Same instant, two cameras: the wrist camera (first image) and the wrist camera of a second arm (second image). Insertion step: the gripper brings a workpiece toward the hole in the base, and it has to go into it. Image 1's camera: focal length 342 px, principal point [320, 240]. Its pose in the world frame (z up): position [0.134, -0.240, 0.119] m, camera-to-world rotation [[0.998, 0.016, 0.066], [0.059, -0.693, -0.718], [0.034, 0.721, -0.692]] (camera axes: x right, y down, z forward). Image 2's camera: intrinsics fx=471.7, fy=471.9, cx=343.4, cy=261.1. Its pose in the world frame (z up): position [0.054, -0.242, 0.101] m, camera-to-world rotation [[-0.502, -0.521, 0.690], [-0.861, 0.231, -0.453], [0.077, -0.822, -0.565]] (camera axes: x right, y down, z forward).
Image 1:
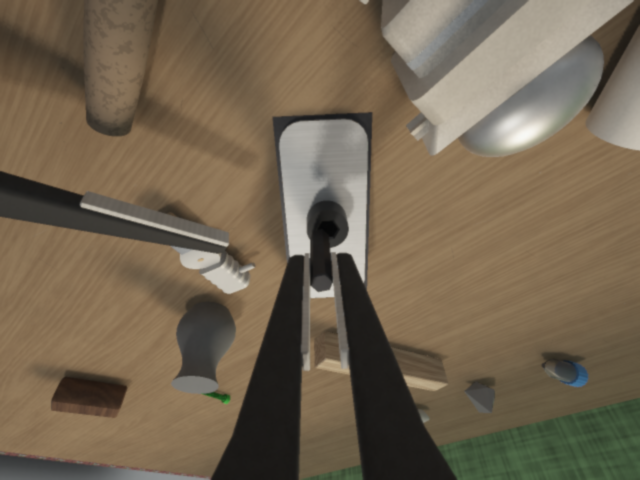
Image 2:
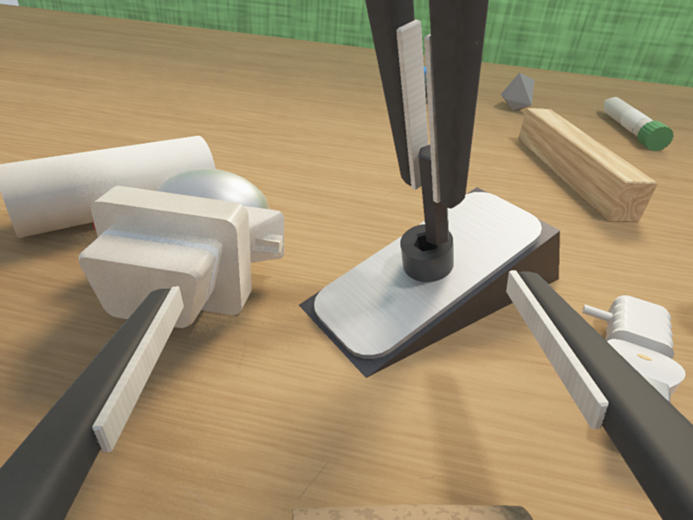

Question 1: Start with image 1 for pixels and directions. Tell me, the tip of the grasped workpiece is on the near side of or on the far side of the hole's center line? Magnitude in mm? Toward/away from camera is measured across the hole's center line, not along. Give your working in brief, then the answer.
Image 1: tip at [319, 236], hole at [327, 229]
Image 2: tip at [437, 238], hole at [426, 241]
Let g be the gap along the axis, d the offset away from image 1's camera, and s the offset to the right in image 1
s ≈ -3.4 mm
In image 1 it looks 2.4 mm out along the axis: 0.45 g + 0.89 d + 0.03 s = 2.4
In image 2 it looks 0.7 mm out along the axis: 0.73 g + 0.46 d + 0.51 s = 0.7
Solving: g = 2.3 mm, d = 1.7 mm
=> 1.7 mm to the far side
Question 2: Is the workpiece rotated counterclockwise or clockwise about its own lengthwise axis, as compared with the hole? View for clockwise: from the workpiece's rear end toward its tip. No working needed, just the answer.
counterclockwise
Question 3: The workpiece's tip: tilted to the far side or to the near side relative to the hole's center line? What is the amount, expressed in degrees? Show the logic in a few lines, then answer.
If it were straight, the workpiece would be seen about 28° from end-on
It's seen about 27° from end-on
Its rear end leans 28 - 27 = 1° to the near side, so its tip points to the far side
=> 1° to the far side
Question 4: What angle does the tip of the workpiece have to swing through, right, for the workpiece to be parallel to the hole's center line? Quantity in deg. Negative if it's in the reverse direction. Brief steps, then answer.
Tip at [319, 236]
30 mm back along its center line: [321, 281]
If it were straight, that would be at [321, 282]
The difference has a component of 0.2 px right
At about 3.25 px/mm, that's 0.2 / 3.25 = 0.1 mm
Its rear end leans asin(0.1 / 30) = 0° that way
=> 0
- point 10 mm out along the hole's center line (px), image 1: [328, 242]
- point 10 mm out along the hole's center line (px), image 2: [424, 216]
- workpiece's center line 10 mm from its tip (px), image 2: [436, 213]
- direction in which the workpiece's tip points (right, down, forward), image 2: [0.19, 0.69, 0.70]
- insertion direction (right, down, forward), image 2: [0.18, 0.70, 0.70]
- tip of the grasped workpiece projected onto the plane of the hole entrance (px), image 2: [438, 243]
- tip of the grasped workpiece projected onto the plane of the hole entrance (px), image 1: [319, 234]
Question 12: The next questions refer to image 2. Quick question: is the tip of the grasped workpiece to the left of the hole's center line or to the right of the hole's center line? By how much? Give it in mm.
3.5 mm right
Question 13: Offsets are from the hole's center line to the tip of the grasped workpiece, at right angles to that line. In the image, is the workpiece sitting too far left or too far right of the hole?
Right
